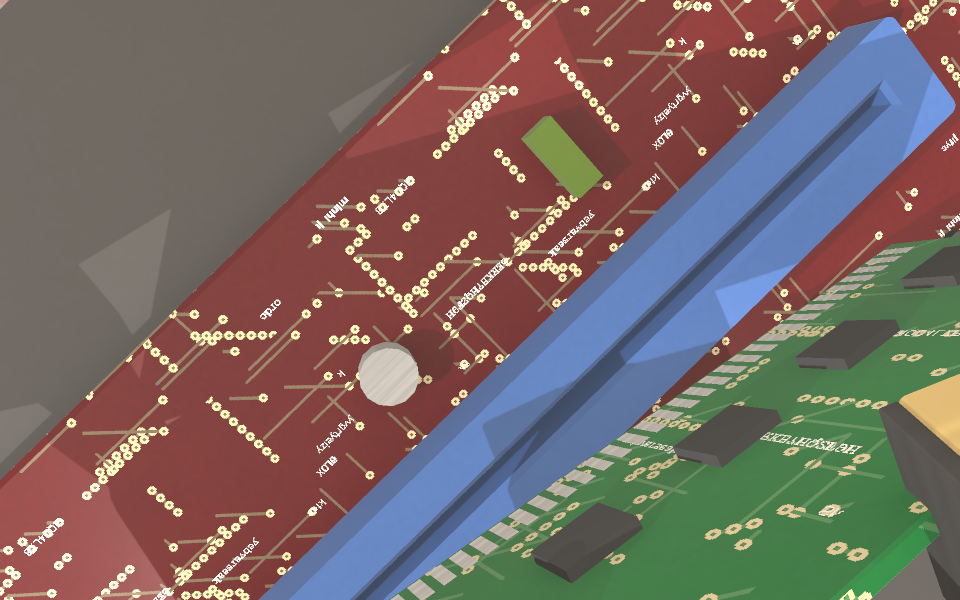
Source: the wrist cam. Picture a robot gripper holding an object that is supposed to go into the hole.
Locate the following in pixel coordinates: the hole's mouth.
[589, 387]
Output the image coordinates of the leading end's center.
[572, 479]
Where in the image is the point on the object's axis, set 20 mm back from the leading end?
[725, 528]
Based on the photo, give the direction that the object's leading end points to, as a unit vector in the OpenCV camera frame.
[-0.38, 0.04, 0.92]
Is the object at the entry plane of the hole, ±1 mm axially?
No
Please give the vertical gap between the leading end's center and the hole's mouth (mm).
16
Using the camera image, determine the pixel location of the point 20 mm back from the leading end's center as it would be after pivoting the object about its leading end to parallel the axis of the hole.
[661, 598]
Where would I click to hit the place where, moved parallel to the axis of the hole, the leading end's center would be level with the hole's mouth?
[529, 421]
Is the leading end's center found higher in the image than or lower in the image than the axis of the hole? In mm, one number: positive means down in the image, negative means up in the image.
3
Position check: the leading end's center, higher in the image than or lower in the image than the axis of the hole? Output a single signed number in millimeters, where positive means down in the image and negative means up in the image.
3
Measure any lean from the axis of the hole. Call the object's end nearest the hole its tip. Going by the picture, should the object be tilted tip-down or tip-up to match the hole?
tip-up
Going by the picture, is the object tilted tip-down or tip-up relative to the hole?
tip-down
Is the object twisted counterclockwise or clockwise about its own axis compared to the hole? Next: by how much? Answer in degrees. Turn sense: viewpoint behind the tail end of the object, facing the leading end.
17.9° clockwise
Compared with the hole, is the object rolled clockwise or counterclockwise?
Clockwise
